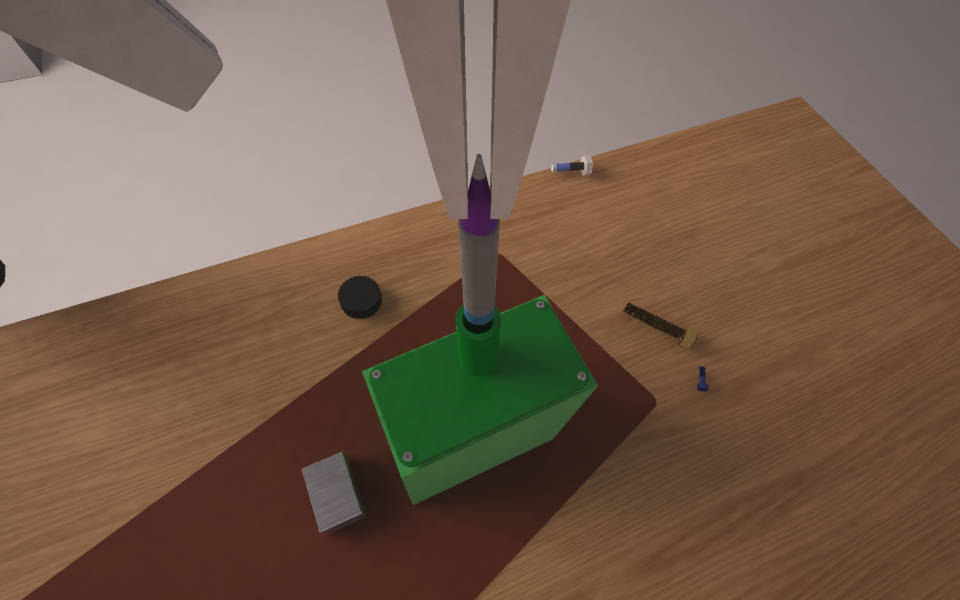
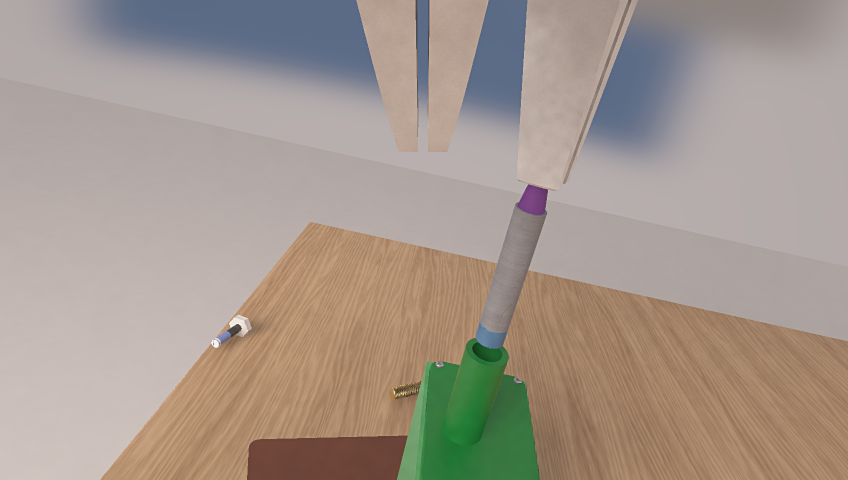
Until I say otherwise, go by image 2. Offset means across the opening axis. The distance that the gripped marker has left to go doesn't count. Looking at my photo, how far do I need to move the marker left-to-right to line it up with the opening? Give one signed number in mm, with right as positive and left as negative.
+0.8 mm
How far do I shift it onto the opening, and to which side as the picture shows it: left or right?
0.8 mm to the right
